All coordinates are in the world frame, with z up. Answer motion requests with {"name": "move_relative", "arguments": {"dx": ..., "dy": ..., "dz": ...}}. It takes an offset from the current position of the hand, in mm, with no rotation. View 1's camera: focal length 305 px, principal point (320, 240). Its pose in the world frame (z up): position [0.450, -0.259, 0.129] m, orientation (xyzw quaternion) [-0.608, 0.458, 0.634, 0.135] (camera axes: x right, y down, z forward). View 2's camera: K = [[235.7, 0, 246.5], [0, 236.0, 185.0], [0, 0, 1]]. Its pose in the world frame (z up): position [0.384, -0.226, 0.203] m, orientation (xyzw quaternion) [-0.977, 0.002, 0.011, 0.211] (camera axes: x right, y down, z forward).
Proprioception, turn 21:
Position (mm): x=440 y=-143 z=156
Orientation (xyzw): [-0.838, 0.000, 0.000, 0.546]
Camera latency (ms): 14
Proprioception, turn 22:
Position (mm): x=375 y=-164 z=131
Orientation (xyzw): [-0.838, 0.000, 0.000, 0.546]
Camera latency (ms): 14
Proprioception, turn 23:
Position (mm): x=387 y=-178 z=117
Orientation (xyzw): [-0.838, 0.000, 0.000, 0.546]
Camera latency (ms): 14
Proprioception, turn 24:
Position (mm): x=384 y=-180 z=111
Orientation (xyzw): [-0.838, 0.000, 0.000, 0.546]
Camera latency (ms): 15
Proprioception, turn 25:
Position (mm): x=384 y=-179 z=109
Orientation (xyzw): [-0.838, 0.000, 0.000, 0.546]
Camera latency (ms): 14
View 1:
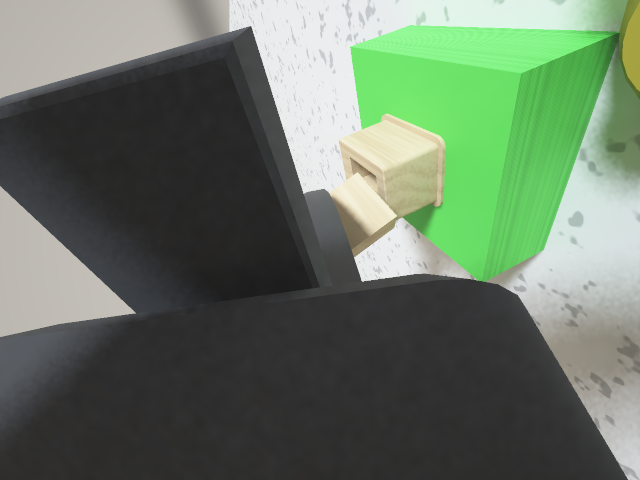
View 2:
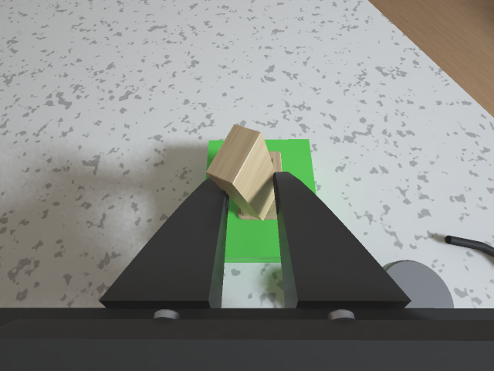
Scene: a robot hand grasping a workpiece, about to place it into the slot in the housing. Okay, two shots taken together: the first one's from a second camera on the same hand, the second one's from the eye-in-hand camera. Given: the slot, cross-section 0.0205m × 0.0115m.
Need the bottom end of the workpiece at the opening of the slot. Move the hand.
{"name": "move_relative", "arguments": {"dx": 0, "dy": 15, "dz": -2}}

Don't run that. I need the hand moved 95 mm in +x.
{"name": "move_relative", "arguments": {"dx": 95, "dy": 0, "dz": 0}}
